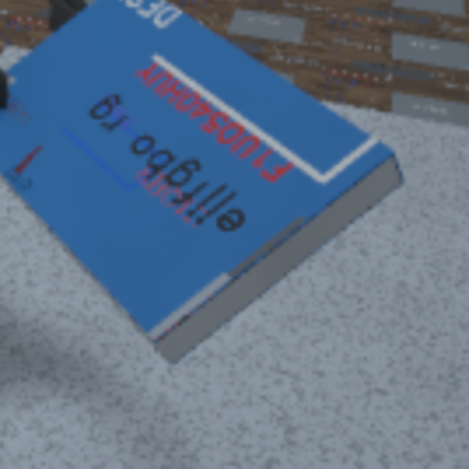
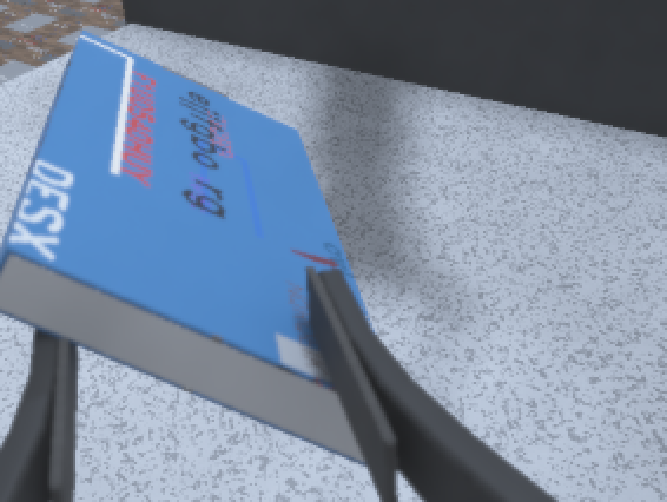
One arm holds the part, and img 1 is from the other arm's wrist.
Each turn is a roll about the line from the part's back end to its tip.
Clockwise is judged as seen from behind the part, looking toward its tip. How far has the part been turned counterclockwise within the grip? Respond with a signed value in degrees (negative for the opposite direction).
-31
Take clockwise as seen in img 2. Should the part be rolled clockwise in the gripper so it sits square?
No
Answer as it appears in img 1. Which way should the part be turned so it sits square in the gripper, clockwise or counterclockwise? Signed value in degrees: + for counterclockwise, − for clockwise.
-31
